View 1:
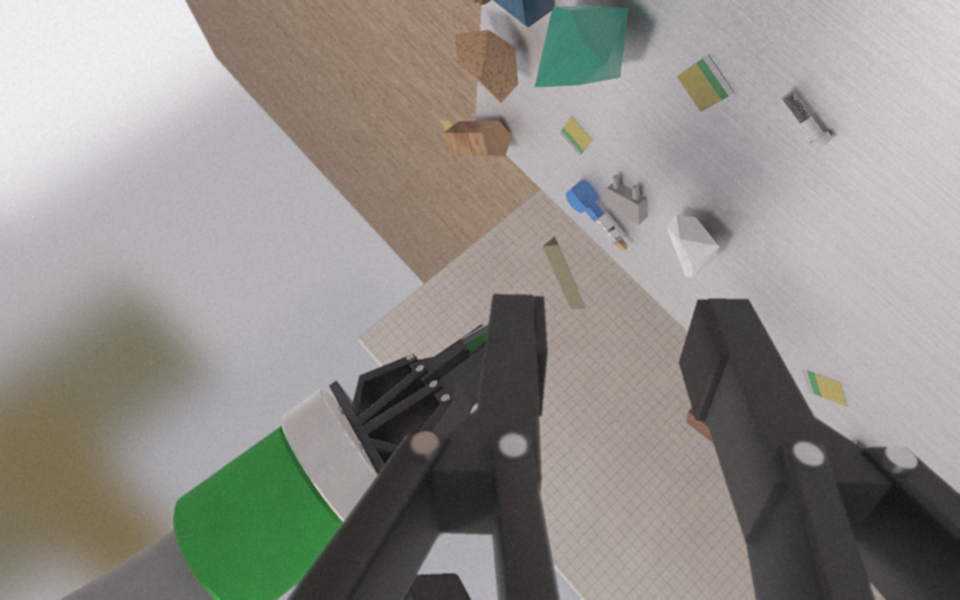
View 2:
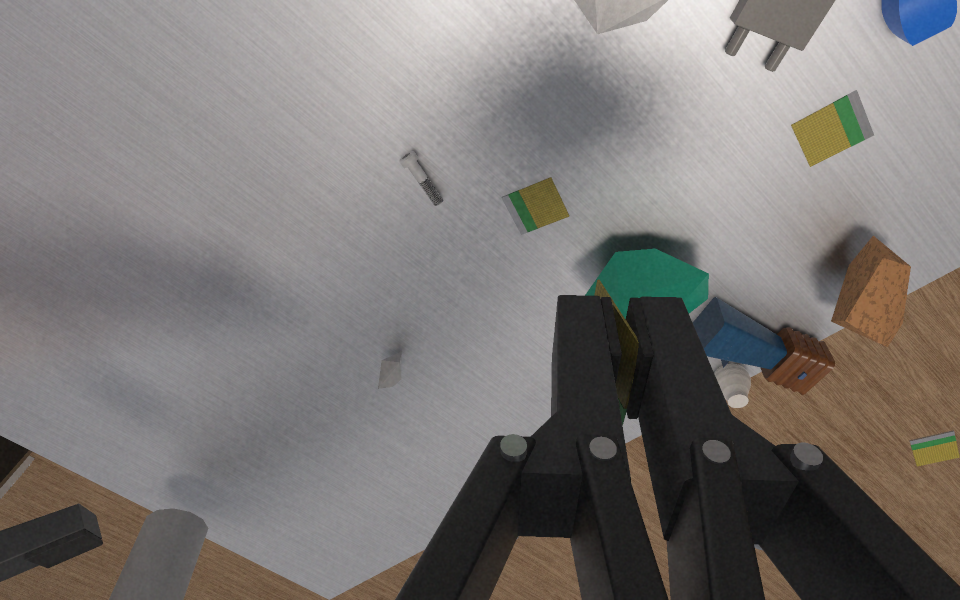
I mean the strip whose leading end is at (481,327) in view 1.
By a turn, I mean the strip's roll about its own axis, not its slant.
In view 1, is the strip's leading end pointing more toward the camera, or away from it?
toward
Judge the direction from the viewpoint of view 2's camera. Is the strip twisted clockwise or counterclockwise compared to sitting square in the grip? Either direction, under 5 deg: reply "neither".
counterclockwise
